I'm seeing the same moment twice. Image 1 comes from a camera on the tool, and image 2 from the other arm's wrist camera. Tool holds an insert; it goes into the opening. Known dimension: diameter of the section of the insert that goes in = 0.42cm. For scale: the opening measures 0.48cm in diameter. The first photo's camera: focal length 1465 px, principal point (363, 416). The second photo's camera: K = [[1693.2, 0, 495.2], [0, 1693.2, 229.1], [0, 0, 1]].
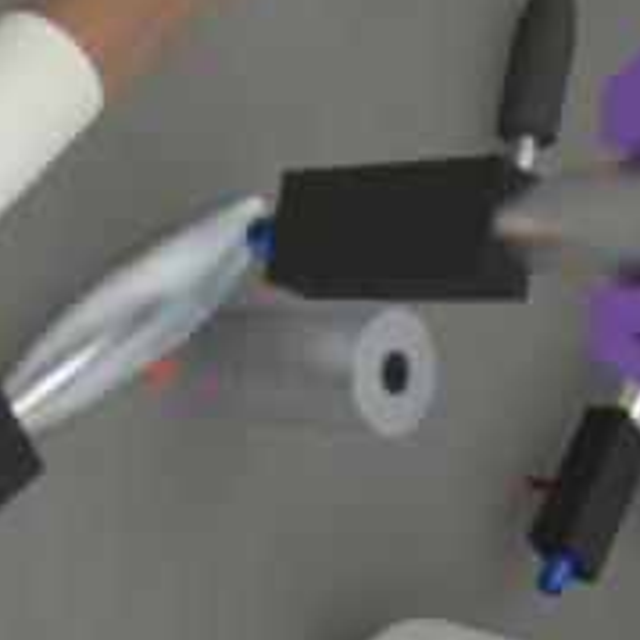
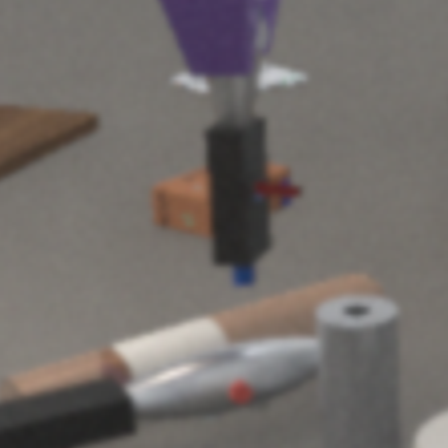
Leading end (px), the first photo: (260, 238)
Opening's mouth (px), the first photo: (395, 372)
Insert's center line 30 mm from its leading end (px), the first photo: (523, 228)
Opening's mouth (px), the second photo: (356, 310)
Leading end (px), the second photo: (244, 282)
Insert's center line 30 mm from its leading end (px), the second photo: (234, 117)
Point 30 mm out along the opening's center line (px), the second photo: (351, 138)
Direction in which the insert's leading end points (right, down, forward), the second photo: [0.00, 0.94, 0.33]
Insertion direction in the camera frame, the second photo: [0.00, 0.94, 0.33]
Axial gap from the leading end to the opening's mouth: 0.2 mm
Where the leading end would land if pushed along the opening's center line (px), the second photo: (244, 283)
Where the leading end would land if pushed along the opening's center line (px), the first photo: (259, 238)
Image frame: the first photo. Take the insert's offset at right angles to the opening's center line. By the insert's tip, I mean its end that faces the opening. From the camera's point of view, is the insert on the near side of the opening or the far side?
The near side.
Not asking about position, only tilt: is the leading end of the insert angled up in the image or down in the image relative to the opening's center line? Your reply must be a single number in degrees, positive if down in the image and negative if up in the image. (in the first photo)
0
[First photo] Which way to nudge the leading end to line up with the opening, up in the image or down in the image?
Down
